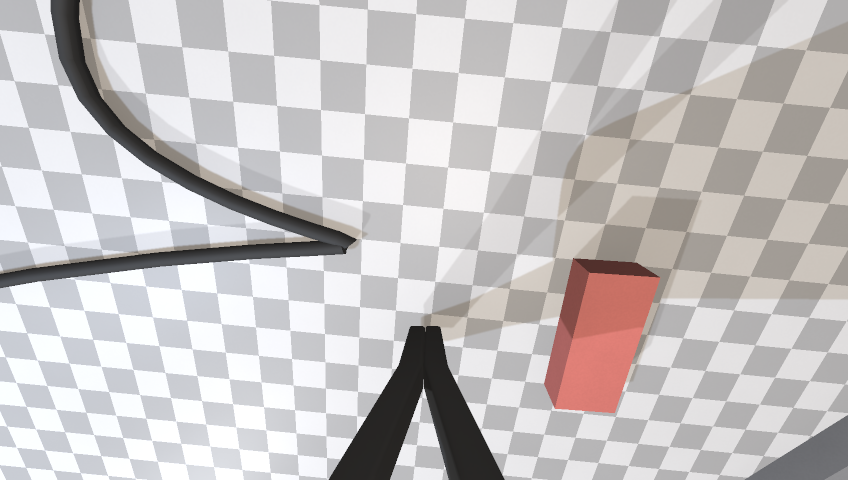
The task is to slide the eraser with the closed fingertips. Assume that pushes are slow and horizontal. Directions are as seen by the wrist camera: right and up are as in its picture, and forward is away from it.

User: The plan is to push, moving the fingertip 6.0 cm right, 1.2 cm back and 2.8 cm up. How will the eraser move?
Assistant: It slides, and turns clockwise by about 25° (seen from above).
